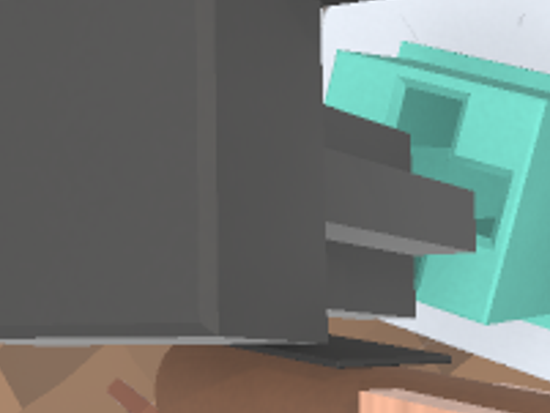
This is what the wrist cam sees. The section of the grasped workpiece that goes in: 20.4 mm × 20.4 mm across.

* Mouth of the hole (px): (407, 182)
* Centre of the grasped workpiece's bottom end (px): (384, 226)
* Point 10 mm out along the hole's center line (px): (366, 182)
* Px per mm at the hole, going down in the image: 8.9
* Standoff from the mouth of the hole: 2.7 mm
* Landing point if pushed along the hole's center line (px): (395, 226)
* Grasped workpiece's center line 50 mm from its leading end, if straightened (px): (122, 240)
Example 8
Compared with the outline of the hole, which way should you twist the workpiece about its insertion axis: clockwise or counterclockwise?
Twist it clockwise.
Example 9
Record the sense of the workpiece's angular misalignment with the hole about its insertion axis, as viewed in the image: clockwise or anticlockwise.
anticlockwise
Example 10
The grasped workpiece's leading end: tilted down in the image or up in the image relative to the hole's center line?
Down
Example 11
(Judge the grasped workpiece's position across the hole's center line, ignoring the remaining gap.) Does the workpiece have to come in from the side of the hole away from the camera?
Yes
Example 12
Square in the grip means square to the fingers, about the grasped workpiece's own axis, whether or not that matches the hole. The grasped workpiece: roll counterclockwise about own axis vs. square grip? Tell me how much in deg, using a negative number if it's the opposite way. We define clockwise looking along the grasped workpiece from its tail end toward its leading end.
5
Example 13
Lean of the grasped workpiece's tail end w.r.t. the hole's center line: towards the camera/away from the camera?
Towards
